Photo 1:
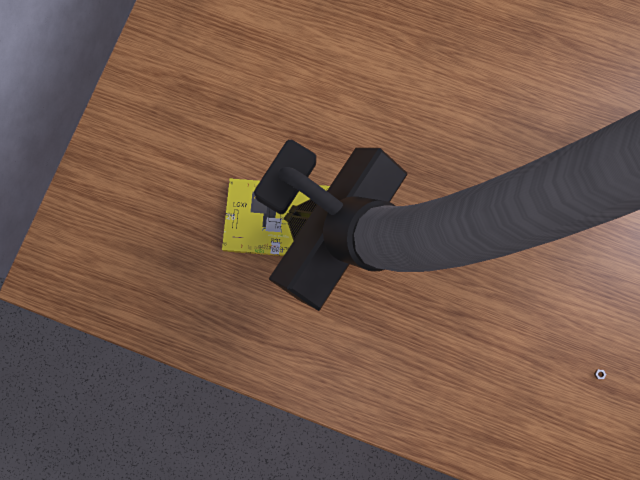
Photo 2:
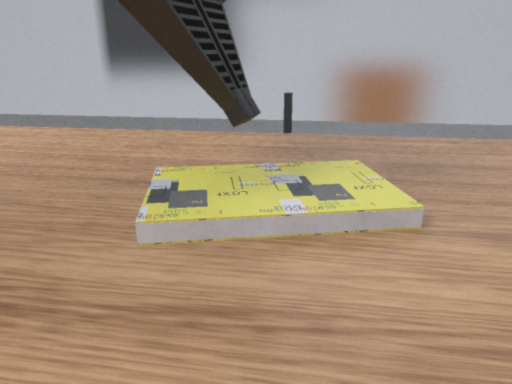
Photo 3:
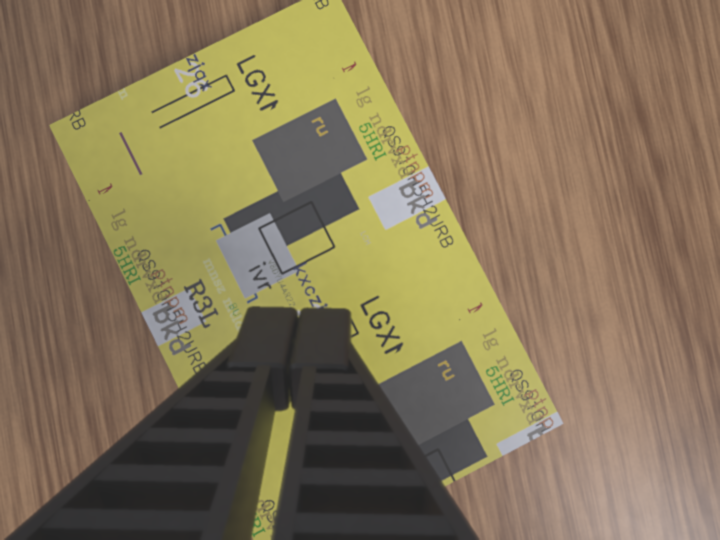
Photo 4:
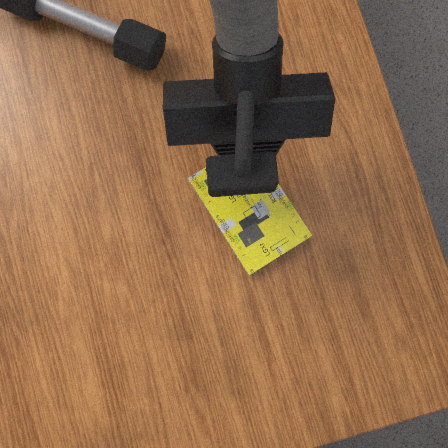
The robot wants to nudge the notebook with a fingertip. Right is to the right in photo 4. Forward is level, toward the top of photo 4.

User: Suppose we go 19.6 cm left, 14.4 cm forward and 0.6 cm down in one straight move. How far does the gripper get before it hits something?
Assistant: All the way
